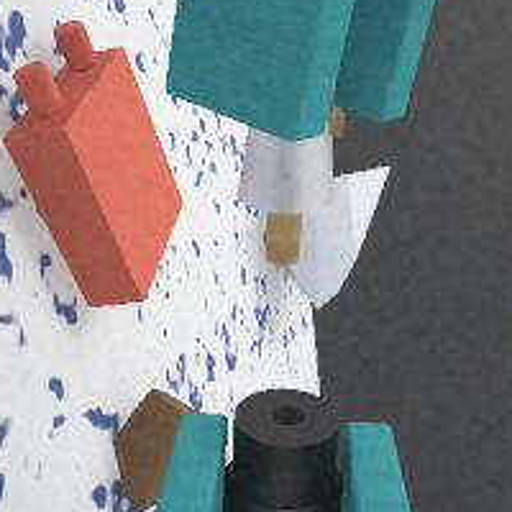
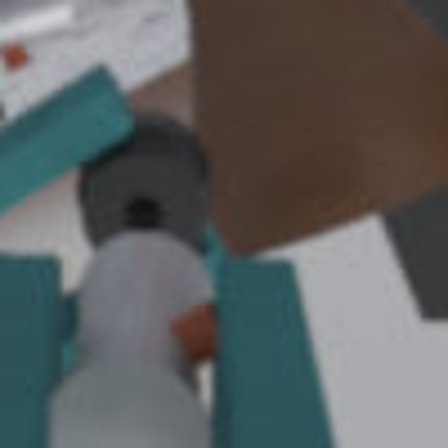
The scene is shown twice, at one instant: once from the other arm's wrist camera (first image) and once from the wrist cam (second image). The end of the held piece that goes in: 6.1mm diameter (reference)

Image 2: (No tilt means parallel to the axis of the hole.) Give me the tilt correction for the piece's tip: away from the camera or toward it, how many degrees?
Away from the camera, 2.5°
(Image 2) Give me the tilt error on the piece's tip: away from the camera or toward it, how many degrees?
Toward the camera, 2.5°
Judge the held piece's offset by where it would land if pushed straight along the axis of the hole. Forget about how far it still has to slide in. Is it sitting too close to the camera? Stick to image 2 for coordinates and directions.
Yes
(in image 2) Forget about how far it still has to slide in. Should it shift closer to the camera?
No
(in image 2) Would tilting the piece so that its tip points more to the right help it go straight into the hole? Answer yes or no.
no
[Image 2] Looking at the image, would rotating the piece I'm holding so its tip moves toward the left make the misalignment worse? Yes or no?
No
